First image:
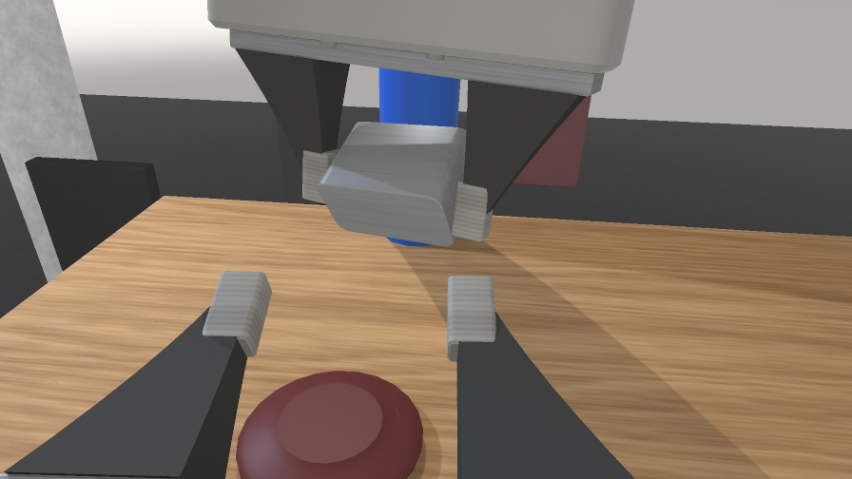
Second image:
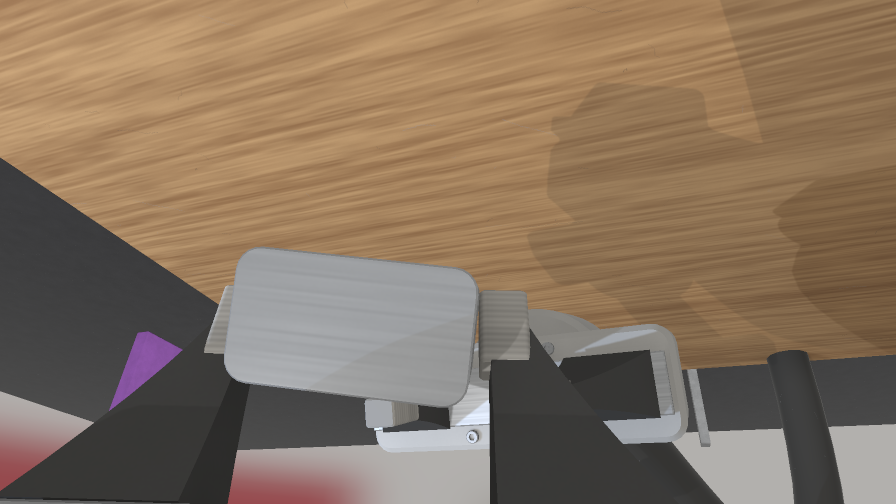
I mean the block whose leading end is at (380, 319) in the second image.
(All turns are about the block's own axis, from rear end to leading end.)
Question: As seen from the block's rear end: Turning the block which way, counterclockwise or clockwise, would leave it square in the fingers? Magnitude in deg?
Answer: counterclockwise, 5°
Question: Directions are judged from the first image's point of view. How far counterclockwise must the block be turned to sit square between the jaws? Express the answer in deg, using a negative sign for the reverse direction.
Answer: -5
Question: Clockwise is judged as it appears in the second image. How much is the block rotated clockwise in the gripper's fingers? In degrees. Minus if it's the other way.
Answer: 5
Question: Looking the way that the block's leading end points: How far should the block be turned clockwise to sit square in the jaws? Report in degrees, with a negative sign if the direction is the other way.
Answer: -5
